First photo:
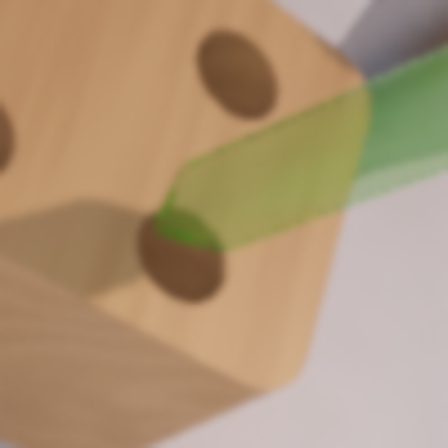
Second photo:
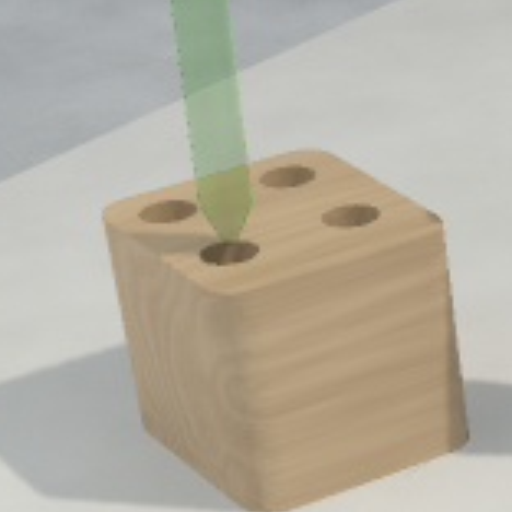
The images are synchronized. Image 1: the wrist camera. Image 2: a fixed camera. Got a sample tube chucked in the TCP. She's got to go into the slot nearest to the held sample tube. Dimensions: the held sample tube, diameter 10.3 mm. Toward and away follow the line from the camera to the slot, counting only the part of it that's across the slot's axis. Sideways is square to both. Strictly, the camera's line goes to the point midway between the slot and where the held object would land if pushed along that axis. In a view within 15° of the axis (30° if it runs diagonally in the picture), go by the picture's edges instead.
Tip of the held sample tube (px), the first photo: (163, 224)
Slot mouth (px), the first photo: (182, 255)
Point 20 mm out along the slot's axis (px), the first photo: (277, 195)
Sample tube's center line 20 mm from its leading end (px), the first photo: (276, 179)
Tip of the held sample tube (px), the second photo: (230, 242)
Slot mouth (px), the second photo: (229, 252)
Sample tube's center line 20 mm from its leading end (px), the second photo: (218, 152)
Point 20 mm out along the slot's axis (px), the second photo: (213, 156)
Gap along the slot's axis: 0.3 mm
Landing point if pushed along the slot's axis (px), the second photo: (230, 244)
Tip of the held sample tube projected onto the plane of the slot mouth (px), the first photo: (161, 225)

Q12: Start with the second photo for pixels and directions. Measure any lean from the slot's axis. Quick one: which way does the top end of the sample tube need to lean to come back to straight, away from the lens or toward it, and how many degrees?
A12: Away from the lens, 7.7°

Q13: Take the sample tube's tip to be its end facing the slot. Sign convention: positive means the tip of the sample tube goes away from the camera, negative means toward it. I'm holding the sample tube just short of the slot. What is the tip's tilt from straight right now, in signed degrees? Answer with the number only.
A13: 7.7

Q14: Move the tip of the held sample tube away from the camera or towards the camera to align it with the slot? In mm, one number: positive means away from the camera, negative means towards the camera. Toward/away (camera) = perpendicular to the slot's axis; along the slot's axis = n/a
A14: -3.9

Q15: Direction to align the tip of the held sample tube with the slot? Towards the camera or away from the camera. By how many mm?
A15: 3.9 mm towards

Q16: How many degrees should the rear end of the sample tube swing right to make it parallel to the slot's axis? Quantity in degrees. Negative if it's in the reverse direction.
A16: -1.8

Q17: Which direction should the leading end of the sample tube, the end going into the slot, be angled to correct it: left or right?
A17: right
